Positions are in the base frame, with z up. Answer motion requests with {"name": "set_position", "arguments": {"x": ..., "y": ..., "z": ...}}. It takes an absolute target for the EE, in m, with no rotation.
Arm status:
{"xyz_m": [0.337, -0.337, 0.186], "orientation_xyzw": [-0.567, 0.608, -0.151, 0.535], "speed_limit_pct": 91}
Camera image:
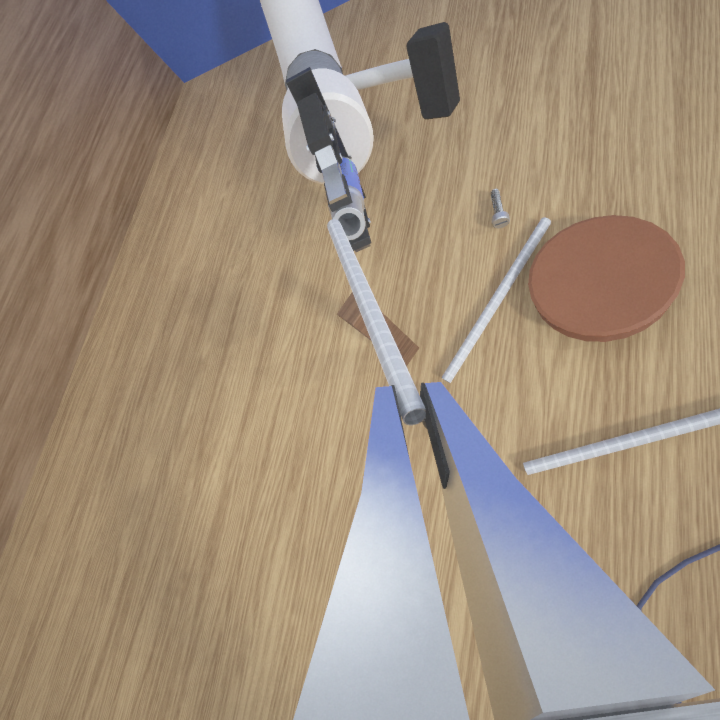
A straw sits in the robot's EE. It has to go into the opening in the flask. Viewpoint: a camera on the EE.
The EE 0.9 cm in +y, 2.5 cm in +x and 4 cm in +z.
{"name": "set_position", "arguments": {"x": 0.362, "y": -0.328, "z": 0.226}}
